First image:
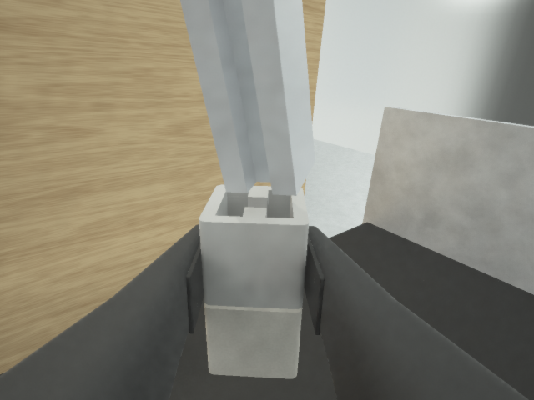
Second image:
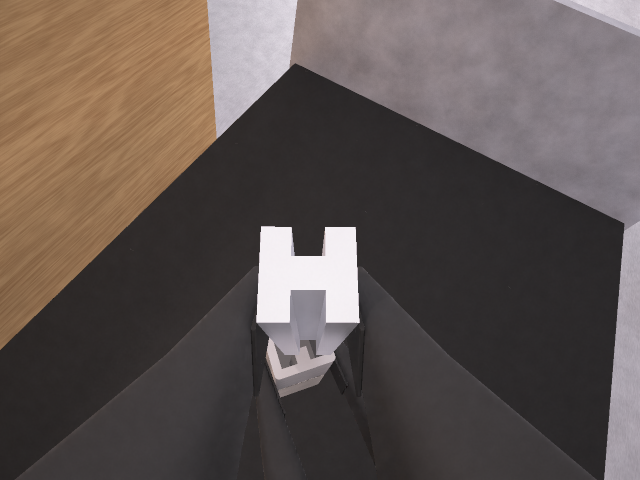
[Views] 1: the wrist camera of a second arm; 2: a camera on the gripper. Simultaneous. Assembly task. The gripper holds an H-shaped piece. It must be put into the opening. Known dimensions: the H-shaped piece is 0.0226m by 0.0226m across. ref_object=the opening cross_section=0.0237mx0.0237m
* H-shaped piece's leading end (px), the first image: (272, 176)
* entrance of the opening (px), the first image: (256, 202)
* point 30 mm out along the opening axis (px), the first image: (257, 109)
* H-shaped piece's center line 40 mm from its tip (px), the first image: (251, 40)
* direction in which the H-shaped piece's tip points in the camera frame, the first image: [0.15, 0.86, 0.49]
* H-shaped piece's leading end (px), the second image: (307, 331)
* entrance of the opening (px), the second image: (296, 339)
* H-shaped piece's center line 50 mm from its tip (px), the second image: (308, 316)
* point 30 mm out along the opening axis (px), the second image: (302, 320)
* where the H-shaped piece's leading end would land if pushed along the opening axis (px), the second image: (306, 337)
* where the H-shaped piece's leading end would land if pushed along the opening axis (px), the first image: (271, 202)
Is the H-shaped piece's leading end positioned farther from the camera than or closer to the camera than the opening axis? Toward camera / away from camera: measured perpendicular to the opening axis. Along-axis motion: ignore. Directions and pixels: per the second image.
farther
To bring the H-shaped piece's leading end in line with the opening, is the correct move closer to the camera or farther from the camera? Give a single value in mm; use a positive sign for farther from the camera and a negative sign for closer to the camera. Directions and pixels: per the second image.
-2.8
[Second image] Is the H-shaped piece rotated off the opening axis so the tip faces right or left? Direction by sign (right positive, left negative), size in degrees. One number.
+3
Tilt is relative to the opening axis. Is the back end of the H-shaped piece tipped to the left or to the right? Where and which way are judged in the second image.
left
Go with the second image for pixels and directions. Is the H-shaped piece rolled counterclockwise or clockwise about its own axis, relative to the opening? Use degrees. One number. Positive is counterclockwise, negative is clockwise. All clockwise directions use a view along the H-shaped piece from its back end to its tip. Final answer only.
-19
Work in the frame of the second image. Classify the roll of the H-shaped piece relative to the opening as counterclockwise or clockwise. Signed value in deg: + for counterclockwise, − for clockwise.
-19
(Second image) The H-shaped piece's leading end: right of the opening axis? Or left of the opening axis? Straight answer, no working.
right
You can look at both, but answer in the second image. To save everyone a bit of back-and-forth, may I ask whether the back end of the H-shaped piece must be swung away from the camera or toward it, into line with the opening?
Away
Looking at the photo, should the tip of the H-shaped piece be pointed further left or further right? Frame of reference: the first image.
It should be pointed further left.
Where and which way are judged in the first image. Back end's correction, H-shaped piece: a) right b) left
a
